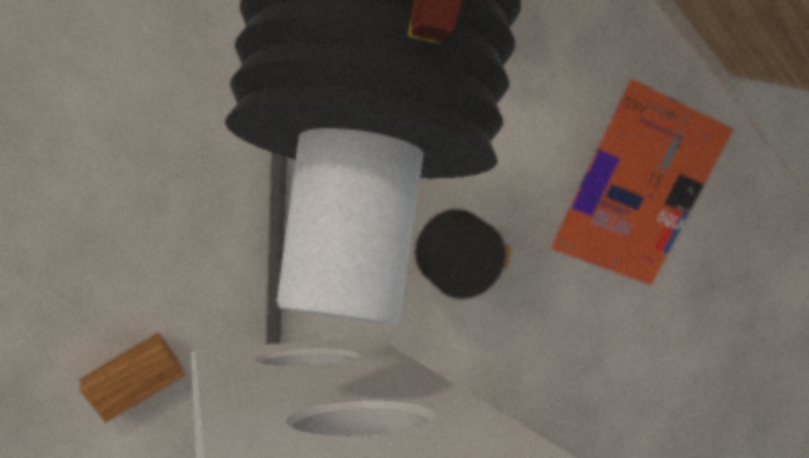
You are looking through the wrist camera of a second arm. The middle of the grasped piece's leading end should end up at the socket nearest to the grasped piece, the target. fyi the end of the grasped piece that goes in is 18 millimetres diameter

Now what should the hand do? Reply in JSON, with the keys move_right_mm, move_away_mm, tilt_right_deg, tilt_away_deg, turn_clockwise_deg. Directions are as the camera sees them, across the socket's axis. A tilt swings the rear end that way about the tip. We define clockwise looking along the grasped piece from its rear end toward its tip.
{"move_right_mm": 2.7, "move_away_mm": -1.3, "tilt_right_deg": -11, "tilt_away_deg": -8, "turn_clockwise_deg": 0}
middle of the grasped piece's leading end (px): [337, 316]
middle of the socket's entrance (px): [360, 416]
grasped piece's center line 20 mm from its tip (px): [357, 177]
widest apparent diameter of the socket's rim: 135 px
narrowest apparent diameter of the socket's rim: 31 px
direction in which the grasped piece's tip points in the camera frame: [-0.14, 0.99, 0.08]
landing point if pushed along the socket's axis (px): [342, 415]
